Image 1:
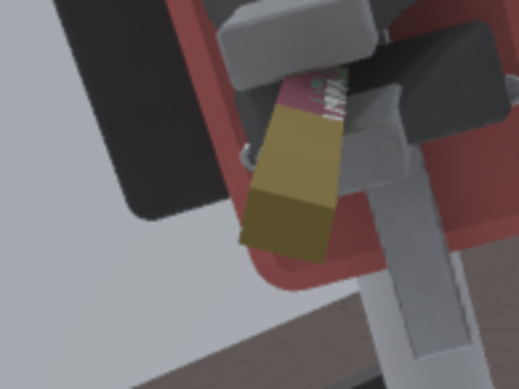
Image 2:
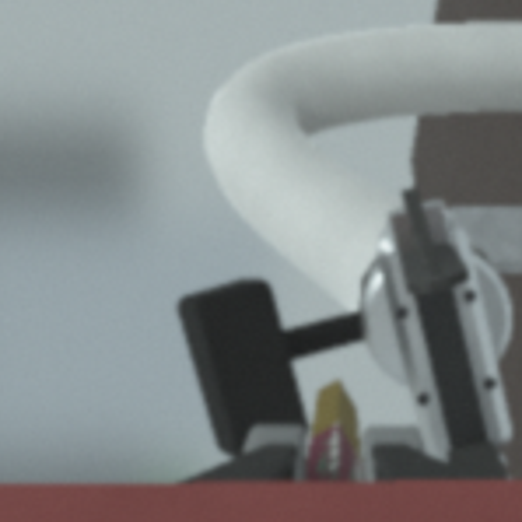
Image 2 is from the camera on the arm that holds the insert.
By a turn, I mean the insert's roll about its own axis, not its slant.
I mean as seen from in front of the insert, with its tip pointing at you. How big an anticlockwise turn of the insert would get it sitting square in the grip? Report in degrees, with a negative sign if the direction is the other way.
29
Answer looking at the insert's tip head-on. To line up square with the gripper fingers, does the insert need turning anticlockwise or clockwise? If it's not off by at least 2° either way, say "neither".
Anticlockwise
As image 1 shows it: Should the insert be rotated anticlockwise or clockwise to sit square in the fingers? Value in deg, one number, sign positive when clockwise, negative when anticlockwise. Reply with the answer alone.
-29
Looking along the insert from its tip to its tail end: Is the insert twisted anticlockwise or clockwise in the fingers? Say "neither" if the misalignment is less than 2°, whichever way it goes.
Clockwise
